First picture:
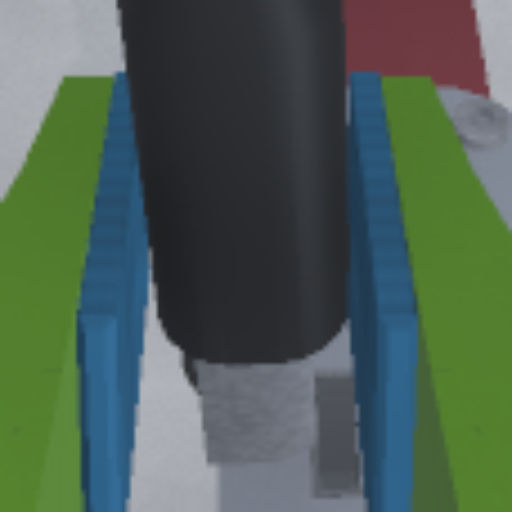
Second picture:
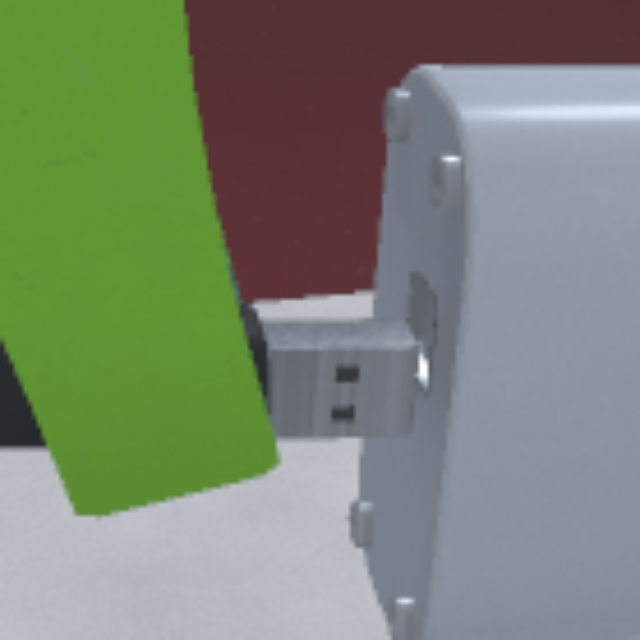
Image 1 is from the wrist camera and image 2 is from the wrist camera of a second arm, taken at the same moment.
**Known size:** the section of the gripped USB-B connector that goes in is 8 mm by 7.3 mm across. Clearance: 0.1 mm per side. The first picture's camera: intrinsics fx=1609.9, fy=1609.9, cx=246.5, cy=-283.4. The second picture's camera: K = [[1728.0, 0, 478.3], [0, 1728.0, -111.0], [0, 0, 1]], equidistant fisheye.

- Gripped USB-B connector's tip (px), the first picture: (262, 409)
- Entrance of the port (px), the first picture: (372, 430)
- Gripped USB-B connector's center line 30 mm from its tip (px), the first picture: (238, 103)
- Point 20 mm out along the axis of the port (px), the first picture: (370, 243)
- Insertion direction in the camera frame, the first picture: [0.05, 0.83, 0.56]
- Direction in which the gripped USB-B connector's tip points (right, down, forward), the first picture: [0.05, 0.83, 0.56]
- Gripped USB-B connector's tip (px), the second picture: (405, 369)
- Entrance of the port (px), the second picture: (420, 328)
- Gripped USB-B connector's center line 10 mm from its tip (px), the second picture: (281, 372)
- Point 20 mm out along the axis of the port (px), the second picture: (182, 332)
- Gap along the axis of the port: 3 mm
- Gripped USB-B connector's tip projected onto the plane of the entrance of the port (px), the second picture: (443, 368)
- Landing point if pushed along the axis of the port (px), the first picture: (264, 436)
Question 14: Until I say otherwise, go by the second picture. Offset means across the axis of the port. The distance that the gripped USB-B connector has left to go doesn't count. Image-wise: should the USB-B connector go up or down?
Up
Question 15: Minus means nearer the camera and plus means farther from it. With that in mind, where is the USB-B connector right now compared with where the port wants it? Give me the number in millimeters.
-7 mm
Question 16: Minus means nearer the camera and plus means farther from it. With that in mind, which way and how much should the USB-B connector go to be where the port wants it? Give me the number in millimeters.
+7 mm
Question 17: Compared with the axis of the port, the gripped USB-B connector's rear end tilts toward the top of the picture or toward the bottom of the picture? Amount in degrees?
0°
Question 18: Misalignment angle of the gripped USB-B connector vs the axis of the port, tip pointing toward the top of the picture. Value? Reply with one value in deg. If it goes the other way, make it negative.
0
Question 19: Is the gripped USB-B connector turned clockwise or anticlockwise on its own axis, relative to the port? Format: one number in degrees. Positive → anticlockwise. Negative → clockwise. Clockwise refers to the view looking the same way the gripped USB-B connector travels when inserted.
-1
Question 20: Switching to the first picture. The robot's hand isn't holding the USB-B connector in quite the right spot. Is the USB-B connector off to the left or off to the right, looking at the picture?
It's off to the left.
